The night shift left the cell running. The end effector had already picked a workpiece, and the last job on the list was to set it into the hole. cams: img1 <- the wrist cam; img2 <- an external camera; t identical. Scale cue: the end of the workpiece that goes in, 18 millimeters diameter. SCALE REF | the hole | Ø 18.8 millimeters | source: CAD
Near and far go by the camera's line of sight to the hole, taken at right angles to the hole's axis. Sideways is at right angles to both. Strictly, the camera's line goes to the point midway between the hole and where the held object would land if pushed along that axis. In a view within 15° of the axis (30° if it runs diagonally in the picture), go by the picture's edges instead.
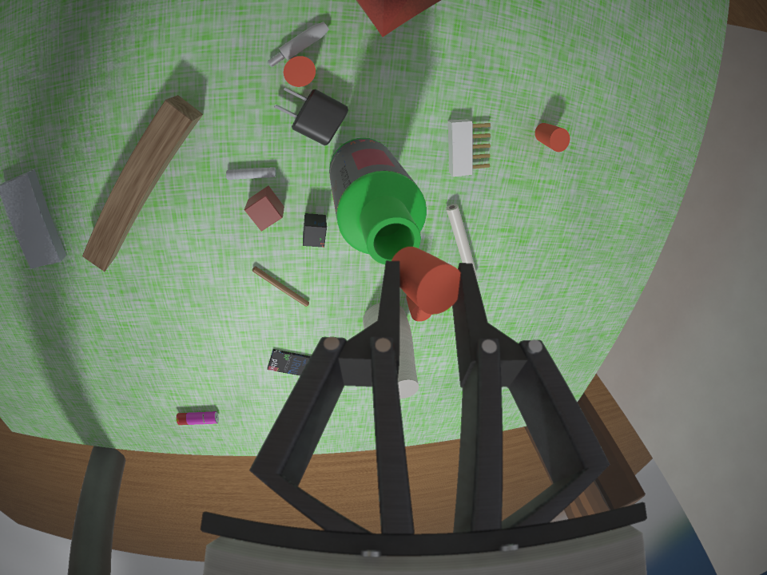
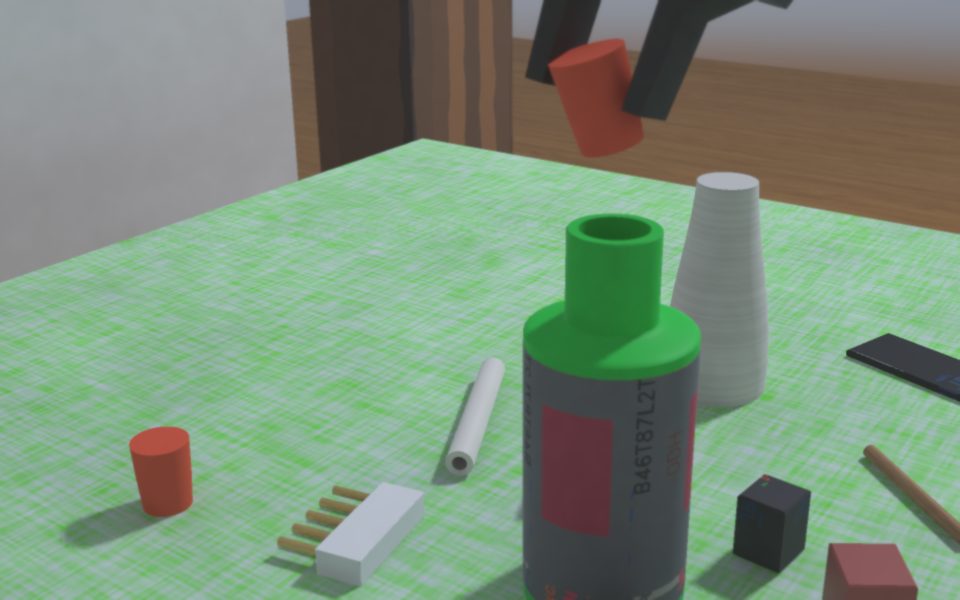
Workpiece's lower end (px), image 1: (407, 265)
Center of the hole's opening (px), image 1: (394, 242)
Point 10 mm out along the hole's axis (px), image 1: (399, 253)
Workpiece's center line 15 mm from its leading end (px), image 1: (427, 280)
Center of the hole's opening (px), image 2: (614, 228)
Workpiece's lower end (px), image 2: (612, 144)
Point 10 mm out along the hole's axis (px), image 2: (615, 190)
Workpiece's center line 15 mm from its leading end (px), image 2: (596, 87)
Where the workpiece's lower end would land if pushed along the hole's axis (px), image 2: (609, 228)
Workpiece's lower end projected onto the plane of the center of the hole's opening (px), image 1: (396, 240)
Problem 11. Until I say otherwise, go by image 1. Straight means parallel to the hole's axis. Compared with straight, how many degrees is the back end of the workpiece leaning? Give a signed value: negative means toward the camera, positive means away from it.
-3°
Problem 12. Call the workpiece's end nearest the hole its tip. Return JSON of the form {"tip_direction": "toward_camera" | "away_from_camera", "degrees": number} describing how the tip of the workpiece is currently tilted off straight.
{"tip_direction": "away_from_camera", "degrees": 3}
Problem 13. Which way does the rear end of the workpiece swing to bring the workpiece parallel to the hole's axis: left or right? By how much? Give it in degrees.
17° left
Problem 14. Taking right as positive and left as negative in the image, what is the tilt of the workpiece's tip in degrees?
-17°
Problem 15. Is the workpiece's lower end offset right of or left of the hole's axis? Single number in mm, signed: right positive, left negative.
1
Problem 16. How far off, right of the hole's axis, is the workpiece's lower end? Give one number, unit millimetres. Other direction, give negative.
1
